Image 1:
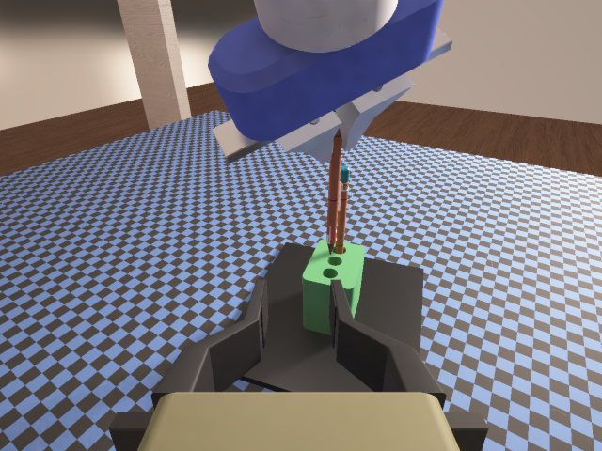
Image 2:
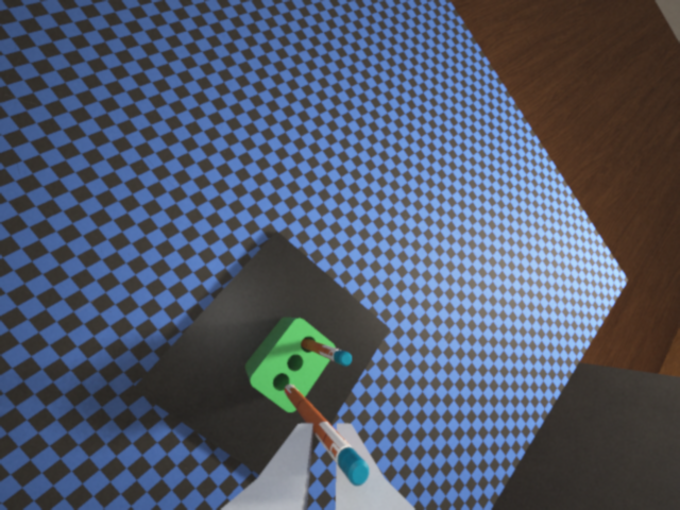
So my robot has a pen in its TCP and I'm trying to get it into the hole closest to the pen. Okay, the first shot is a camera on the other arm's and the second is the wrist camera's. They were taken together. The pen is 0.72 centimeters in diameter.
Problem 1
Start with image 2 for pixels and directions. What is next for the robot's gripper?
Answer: It's lined up and straight, so push it straight in.
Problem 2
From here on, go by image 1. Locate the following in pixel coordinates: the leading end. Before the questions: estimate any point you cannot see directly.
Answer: [330, 254]
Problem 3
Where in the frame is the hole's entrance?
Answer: [330, 273]
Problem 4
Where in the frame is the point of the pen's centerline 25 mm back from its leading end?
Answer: [331, 227]
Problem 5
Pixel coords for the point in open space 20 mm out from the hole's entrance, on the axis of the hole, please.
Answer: [331, 253]
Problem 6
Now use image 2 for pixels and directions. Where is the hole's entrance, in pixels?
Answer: [281, 381]
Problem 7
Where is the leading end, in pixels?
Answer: [286, 385]
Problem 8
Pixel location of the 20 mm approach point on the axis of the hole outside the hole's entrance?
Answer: [286, 388]
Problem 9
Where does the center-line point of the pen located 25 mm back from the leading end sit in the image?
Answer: [294, 395]
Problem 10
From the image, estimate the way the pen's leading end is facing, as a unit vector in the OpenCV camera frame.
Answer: [-0.36, 0.17, 0.92]
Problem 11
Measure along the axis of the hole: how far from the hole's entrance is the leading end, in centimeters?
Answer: 1.78 cm
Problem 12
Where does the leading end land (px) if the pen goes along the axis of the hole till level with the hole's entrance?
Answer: [281, 380]
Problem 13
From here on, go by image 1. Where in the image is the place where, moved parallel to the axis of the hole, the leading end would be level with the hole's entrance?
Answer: [329, 272]
